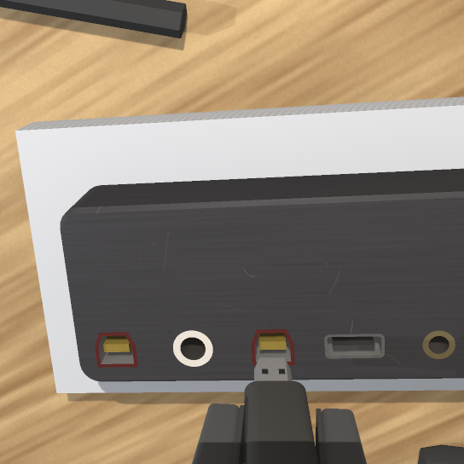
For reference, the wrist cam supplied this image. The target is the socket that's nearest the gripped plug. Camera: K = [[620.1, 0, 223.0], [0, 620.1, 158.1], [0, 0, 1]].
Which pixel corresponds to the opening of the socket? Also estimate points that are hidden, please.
(272, 347)
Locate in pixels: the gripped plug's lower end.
(272, 372)
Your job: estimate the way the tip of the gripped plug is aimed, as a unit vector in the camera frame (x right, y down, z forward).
[0.03, -0.21, 0.98]
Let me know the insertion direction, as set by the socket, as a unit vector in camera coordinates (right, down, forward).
[0.10, -0.24, 0.96]
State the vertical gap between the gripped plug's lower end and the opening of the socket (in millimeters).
11.4 mm
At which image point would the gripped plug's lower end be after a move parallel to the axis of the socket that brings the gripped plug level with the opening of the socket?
(273, 344)
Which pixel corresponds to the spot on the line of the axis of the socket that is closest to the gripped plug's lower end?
(271, 375)
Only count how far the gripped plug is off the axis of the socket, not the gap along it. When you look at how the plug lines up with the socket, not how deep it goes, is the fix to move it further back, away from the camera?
Yes
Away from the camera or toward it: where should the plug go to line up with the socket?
Away from it
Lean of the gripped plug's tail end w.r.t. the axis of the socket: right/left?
Right
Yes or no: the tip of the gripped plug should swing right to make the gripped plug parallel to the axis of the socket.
Yes
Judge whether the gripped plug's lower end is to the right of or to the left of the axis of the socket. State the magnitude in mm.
Right, 0.1 mm
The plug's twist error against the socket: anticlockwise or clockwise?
The twist error is clockwise.
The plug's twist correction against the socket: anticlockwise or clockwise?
The twist correction is anticlockwise.
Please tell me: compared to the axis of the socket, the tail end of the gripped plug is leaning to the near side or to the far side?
Near side
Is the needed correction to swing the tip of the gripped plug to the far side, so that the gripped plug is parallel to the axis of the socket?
No
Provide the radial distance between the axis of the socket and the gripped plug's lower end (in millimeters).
0.8 mm
